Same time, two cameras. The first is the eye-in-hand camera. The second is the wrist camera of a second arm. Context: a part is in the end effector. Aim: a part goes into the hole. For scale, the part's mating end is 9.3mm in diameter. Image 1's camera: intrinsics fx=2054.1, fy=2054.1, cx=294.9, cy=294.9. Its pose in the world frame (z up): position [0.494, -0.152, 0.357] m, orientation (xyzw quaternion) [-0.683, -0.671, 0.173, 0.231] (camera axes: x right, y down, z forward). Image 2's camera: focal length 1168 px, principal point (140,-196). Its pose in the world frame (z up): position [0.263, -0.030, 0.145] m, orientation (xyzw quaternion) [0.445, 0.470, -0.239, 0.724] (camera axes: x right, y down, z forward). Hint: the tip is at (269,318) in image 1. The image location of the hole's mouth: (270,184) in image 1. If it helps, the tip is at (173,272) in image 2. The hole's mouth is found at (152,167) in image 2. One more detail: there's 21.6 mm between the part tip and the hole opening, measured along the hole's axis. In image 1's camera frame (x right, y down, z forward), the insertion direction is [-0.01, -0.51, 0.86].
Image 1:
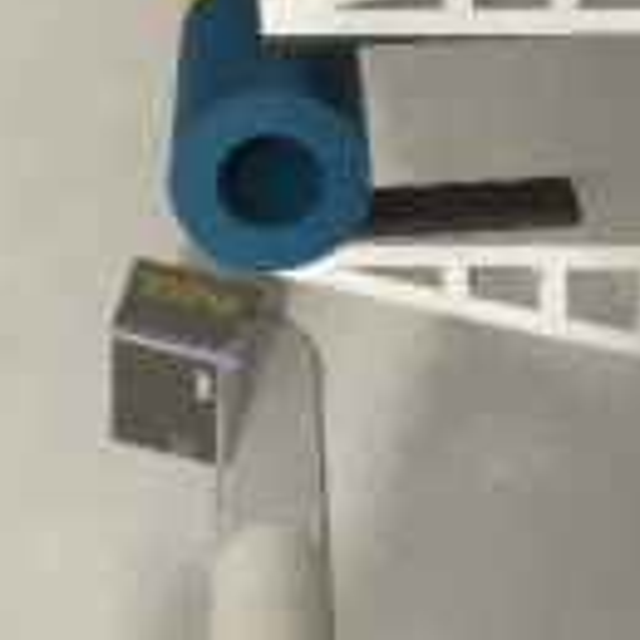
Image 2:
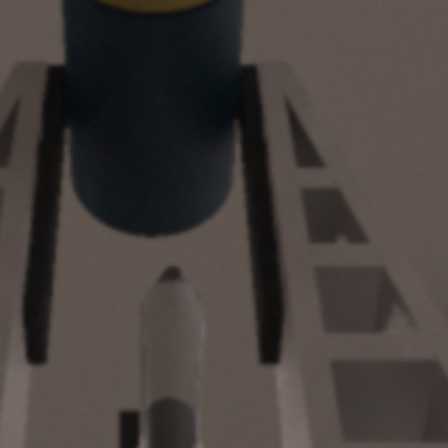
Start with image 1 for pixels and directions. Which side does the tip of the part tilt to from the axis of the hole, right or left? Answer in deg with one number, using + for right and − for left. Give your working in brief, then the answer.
Tip at (269,318)
30 mm back along its center line: (271,509)
If it were straight, that would be at (271,509)
The difference has a component of 0.0 px left
At about 12.29 px/mm, that's 0.0 / 12.29 = 0.0 mm
Its back end leans asin(0.0 / 30) = 0° that way
Answer: 0

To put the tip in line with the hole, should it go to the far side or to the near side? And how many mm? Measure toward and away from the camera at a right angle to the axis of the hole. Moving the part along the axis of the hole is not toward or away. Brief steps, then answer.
Image 1: tip at (269,318), hole at (270,184)
Image 2: tip at (173,272), hole at (152,167)
Let g be the gap along the axis, d the offset away from image 1's camera, and s the offset to the right in image 1
s ≈ -0.2 mm
In image 1 it looks 12.6 mm out along the axis: 0.46 g + 0.89 d = 12.6
In image 2 it looks 13.7 mm out along the axis: 0.64 g - 0.03 d + 0.76 s = 13.7
Solving: g = 21.8 mm, d = 2.9 mm
Answer: 2.9 mm to the near side

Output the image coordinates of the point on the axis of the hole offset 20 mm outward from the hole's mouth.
(271,282)

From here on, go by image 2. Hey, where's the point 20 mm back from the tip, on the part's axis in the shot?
(171,357)

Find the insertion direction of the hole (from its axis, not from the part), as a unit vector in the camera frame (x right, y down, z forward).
[0.00, -0.84, -0.54]

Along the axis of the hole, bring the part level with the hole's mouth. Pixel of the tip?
(175,166)

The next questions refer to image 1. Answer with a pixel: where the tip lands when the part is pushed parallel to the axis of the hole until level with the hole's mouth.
(269,210)

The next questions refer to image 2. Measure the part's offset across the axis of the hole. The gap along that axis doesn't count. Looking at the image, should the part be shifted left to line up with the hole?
Yes

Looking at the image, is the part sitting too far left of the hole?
No
